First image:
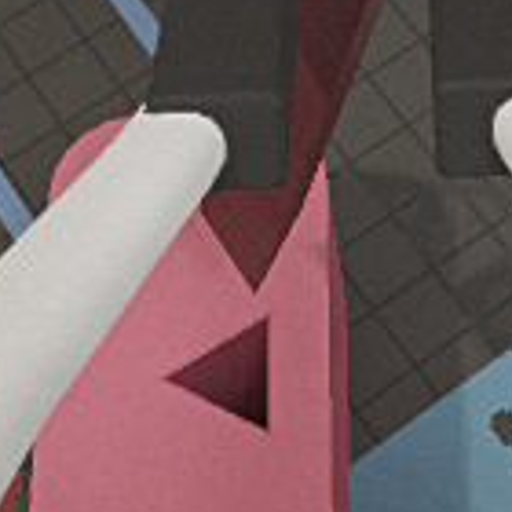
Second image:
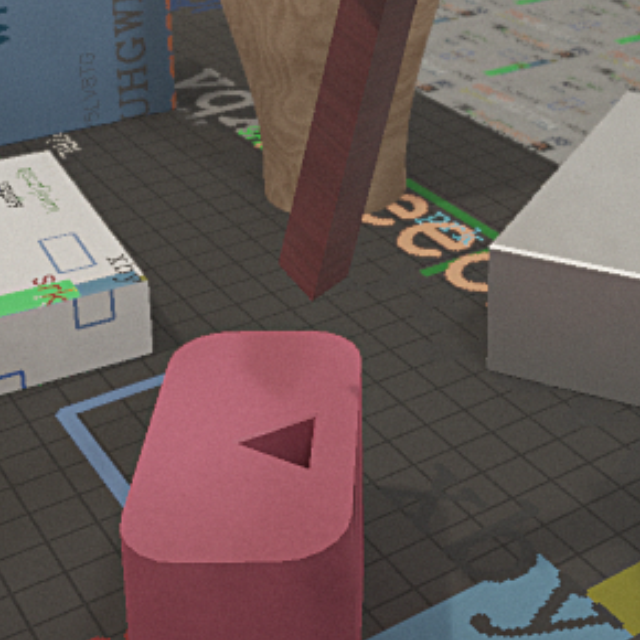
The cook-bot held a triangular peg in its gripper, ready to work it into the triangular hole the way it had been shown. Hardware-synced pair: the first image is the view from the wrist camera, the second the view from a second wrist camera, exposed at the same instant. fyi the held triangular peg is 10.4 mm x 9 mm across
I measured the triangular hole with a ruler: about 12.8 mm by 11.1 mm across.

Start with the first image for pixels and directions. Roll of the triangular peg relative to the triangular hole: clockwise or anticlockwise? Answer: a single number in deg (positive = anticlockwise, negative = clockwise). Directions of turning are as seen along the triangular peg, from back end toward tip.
-27
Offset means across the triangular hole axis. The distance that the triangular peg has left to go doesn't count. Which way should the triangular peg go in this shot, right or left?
It should go left.
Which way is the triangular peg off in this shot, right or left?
It's off to the right.
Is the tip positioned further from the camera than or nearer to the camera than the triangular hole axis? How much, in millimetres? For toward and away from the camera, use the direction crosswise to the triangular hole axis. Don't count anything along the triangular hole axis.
3.7 mm further
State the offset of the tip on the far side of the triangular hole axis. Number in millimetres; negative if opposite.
+3.7
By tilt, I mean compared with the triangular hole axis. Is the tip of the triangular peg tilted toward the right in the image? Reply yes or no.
no
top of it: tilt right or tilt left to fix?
left
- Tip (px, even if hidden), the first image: (251, 240)
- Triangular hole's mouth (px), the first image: (233, 372)
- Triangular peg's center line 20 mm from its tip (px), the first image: (283, 151)
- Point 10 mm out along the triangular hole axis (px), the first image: (224, 337)
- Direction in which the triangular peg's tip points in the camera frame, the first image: [-0.23, 0.58, 0.78]
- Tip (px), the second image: (311, 284)
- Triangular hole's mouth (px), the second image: (286, 440)
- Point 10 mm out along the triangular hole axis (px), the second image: (284, 380)
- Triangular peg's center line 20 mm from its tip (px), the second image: (342, 160)
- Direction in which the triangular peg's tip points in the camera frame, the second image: [-0.24, 0.93, 0.27]
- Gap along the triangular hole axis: 22.7 mm
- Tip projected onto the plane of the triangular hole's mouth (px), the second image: (315, 421)
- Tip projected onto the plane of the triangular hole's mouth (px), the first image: (270, 327)
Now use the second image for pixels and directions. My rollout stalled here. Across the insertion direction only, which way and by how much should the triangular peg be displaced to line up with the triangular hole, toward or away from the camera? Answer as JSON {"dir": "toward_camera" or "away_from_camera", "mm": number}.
{"dir": "toward_camera", "mm": 4.4}
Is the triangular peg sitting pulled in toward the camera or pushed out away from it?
Pushed out away from the camera, 4.4 mm.
